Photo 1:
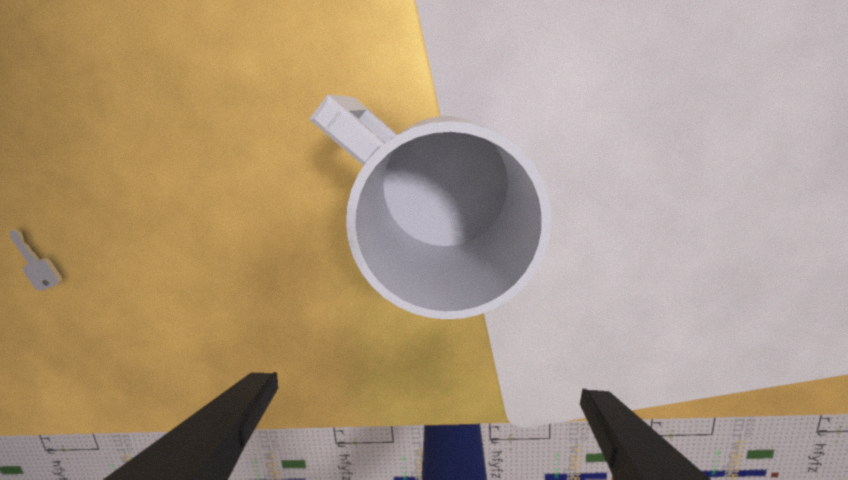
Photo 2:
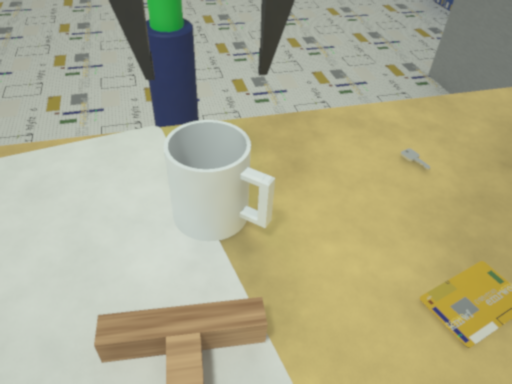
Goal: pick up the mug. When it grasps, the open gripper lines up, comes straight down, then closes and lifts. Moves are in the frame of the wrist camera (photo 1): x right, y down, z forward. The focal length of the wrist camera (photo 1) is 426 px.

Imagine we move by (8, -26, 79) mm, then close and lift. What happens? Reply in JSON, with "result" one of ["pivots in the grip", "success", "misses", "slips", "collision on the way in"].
{"result": "slips"}

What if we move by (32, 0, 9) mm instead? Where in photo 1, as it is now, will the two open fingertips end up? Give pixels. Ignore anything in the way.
(385, 370) and (669, 385)

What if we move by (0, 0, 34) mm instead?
(308, 350) and (547, 363)

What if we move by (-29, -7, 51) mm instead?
(250, 324) and (465, 335)

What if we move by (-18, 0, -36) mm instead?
(141, 433) and (557, 456)
